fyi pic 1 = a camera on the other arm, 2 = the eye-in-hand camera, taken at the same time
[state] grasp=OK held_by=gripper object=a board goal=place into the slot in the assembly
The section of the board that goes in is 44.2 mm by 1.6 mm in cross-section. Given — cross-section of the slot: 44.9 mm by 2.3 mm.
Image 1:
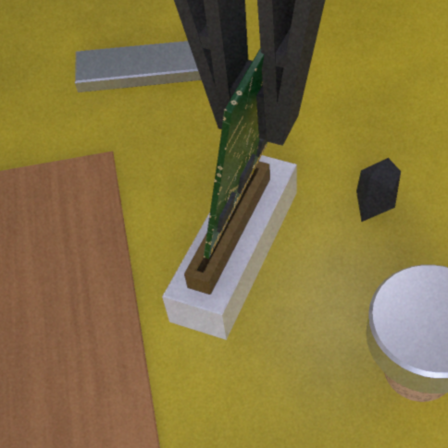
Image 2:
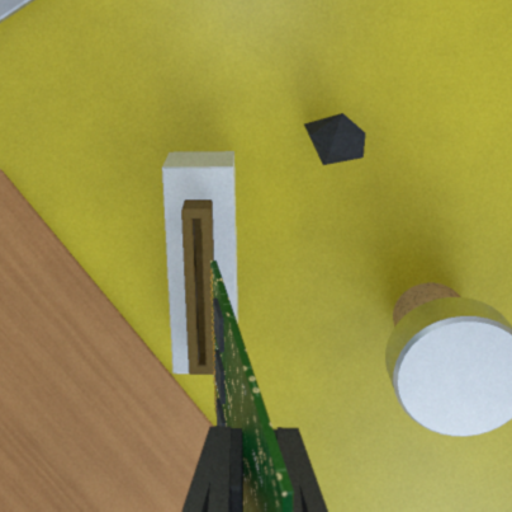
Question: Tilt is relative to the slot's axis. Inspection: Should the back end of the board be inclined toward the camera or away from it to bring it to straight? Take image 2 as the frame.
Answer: The back end should be inclined 2° toward the camera.

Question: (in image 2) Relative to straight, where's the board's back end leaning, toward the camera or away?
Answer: It's leaning away from the camera.
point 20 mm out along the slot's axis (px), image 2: (192, 337)
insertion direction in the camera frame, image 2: [0.06, -0.24, 0.97]

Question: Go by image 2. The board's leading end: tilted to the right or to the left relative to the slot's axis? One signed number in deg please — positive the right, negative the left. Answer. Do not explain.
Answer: -13

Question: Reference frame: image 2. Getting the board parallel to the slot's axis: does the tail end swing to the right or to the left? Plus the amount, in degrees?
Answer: 13° left
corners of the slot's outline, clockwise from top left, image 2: (192, 219), (200, 218), (206, 366), (198, 365)
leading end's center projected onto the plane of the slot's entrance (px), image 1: (240, 228)
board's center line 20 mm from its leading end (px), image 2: (230, 394)
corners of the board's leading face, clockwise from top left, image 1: (261, 144), (266, 146), (209, 258), (203, 256)
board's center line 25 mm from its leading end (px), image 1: (246, 147)

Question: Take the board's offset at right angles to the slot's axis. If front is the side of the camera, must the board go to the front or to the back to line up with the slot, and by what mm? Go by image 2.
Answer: To the front, 2.9 mm.
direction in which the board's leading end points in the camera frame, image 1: [-0.21, 0.45, 0.86]
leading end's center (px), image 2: (215, 337)
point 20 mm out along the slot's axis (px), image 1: (223, 172)
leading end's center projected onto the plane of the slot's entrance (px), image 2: (218, 306)
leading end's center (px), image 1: (236, 198)
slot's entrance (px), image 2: (199, 294)
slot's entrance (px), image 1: (229, 216)
